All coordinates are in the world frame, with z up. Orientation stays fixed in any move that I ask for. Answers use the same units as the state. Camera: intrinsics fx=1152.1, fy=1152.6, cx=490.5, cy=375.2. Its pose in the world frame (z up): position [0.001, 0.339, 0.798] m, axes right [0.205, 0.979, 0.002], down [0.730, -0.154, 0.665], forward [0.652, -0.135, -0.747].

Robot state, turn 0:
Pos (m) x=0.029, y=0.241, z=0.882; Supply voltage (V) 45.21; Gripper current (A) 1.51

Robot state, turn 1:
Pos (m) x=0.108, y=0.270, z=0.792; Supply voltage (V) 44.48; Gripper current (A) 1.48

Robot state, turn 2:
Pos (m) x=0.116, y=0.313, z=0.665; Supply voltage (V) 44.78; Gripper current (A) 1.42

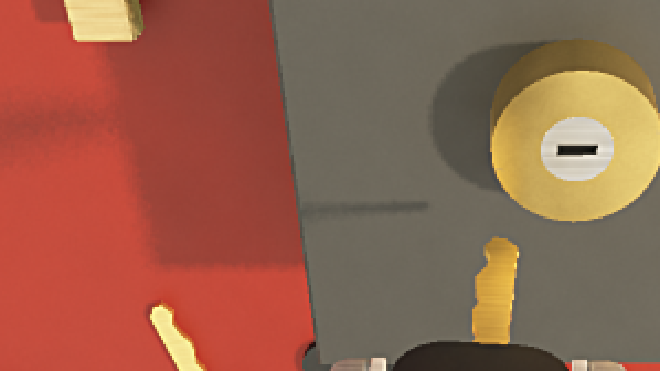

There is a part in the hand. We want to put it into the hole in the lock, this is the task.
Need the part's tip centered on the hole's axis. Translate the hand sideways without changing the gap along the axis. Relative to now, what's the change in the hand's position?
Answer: x=-0.014, y=0.017, z=0.000
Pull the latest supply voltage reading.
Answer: 44.78 V
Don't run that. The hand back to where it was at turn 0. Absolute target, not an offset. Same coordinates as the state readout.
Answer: x=0.029, y=0.241, z=0.882
